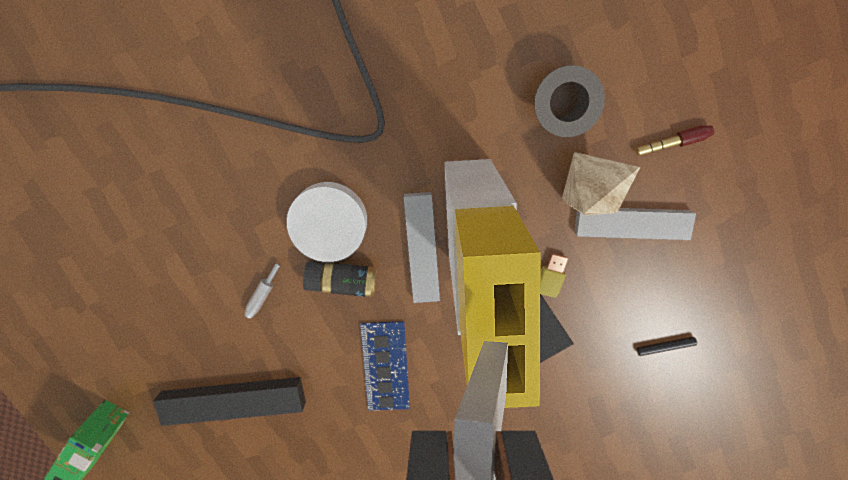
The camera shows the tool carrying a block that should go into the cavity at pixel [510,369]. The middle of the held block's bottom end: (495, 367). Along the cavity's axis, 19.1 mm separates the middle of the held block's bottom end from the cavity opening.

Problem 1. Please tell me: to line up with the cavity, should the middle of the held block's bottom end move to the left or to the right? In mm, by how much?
right, 5.8 mm
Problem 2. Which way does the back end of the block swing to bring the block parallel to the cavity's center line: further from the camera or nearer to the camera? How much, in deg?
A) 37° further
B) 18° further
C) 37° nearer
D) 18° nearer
B
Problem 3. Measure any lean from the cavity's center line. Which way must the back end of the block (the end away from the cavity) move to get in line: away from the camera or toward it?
Away from the camera
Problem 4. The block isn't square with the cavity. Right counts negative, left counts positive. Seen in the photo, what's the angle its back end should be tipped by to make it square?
-6°
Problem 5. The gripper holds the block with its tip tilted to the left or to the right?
The tip is tilted to the right.
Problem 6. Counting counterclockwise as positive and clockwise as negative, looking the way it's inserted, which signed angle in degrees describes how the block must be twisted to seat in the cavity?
4°
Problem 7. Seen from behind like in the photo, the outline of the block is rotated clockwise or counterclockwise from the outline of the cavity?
clockwise
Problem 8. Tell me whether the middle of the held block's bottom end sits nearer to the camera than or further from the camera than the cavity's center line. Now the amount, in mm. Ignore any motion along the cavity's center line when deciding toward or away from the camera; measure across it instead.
nearer, 14.8 mm
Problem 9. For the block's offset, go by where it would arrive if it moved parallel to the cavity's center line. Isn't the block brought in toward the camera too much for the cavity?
Yes
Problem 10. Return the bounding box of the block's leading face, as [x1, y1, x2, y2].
[482, 340, 507, 394]
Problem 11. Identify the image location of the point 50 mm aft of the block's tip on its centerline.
(484, 413)
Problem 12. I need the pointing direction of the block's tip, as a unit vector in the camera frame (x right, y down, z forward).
[0.19, -0.05, 0.98]
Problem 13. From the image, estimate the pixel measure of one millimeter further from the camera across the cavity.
2.1
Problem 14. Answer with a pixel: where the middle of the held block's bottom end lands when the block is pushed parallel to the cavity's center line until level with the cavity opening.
(489, 342)
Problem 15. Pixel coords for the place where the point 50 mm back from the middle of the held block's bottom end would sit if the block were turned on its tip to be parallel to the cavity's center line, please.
(515, 458)
